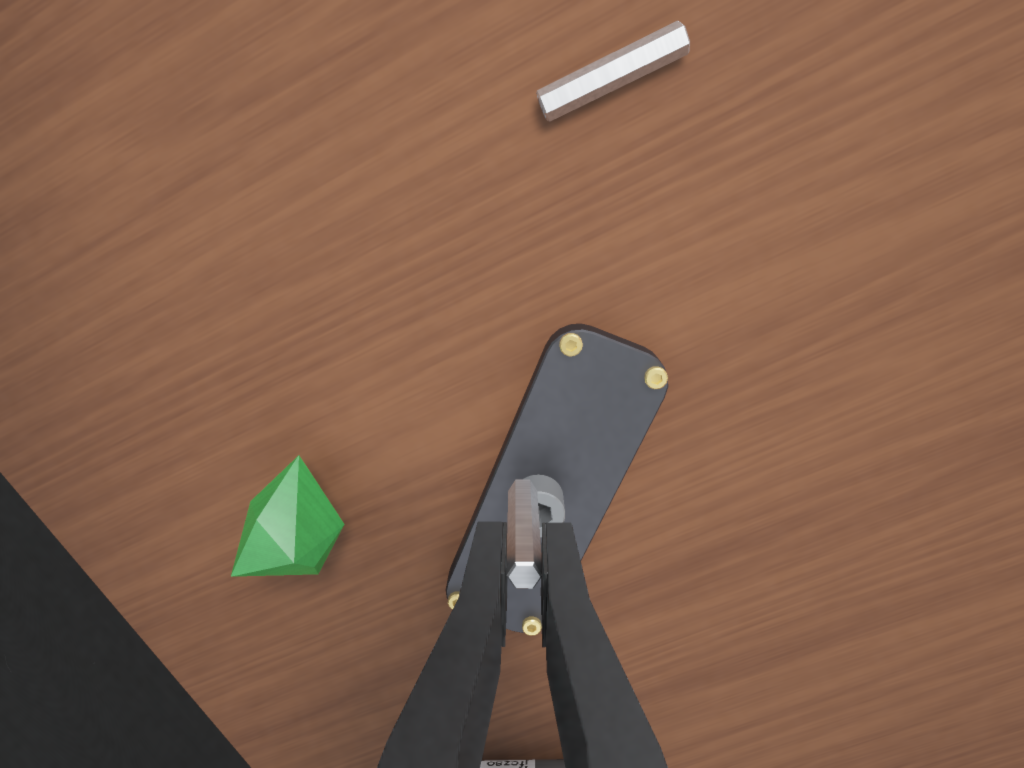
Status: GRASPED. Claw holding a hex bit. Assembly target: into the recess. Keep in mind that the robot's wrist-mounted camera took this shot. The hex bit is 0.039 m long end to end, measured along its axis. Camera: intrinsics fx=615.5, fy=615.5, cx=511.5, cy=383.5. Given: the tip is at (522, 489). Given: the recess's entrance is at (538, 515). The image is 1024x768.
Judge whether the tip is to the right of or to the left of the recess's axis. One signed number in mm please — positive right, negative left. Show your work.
Tip at (522, 489), recess at (538, 515)
Gap along the axis ≈ 4.5 mm
Pushed straight in, it lands at (522, 482)
Its miss has a component of 15.4 px left
Scale that way ≈ 3.45 px/mm
Offset = 15.4 / 3.45 = 4.5 mm
Answer: -4.5
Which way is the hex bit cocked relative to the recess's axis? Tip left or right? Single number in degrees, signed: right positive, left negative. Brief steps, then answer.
Tip at (522, 489)
30 mm back along its center line: (524, 553)
If it were straight, that would be at (521, 553)
The difference has a component of 2.1 px right
At about 4.26 px/mm, that's 2.1 / 4.26 = 0.5 mm
Its tail end leans asin(0.5 / 30) = 1° that way, so its tip points left
Answer: -1
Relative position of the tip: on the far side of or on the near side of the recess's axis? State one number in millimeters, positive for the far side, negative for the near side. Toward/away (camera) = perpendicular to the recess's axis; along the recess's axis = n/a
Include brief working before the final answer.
Tip at (522, 489), recess at (538, 515)
Gap along the axis ≈ 4.5 mm
Pushed straight in, it lands at (522, 482)
Its miss has a component of 33.7 px to the near side
Scale that way ≈ 3.03 px/mm
Offset = 33.7 / 3.03 = 11.1 mm
Answer: -11.1
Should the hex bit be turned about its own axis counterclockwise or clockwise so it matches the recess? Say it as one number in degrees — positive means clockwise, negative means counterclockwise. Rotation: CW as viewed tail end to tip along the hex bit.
21
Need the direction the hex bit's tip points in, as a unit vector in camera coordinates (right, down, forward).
[0.01, -0.34, 0.94]
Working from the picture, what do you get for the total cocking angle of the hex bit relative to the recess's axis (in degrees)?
1°
